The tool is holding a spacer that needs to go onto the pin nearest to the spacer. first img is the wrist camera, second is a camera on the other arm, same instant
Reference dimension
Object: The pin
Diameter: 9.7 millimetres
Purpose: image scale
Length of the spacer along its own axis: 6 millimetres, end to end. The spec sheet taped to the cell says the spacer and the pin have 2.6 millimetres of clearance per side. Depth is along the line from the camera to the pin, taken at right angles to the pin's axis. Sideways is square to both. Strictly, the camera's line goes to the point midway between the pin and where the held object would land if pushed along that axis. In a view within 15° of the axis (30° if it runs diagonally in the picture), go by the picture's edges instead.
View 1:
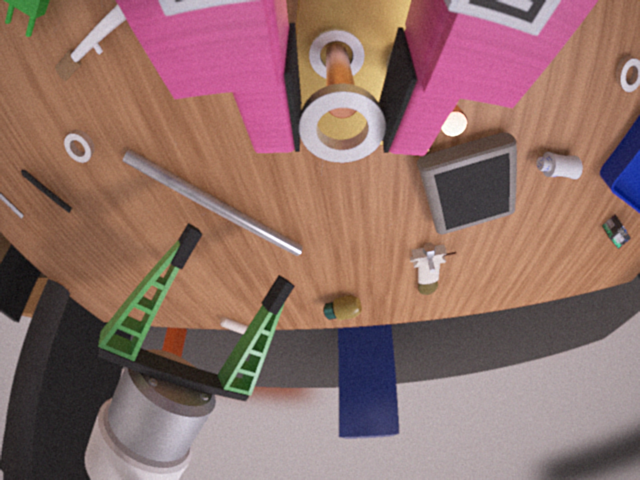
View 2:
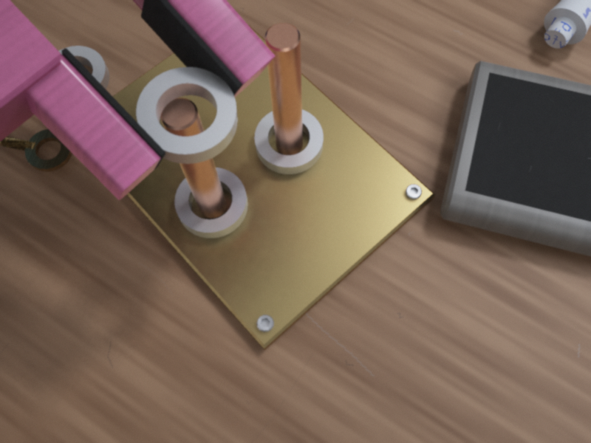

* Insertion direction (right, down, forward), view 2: [0.01, 0.37, 0.93]
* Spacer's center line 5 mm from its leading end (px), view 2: x=186, y=110
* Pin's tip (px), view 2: x=178, y=112
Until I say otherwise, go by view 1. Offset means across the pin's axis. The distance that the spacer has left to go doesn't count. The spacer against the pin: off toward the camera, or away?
away
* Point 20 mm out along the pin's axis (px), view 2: x=160, y=64
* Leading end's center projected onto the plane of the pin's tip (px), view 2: x=190, y=122
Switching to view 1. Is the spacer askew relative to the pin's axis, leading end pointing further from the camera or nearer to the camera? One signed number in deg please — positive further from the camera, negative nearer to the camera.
-4
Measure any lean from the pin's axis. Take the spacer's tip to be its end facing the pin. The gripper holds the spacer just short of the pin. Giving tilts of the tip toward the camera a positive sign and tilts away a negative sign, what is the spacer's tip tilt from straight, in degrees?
+4°
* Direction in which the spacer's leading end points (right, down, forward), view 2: [-0.06, 0.34, 0.94]
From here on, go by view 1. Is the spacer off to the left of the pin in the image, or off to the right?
It's off to the left.
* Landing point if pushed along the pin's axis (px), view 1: x=341, y=117
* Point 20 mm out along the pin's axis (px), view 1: x=346, y=140
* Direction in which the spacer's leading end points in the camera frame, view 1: [0.00, -0.82, 0.57]
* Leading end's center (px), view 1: x=341, y=119
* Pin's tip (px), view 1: x=342, y=104
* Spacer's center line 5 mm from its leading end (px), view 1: x=342, y=128
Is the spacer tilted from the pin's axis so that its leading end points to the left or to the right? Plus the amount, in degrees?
0°
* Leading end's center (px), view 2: x=189, y=120
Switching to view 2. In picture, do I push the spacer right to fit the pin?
No
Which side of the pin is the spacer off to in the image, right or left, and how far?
Right, 1.8 mm
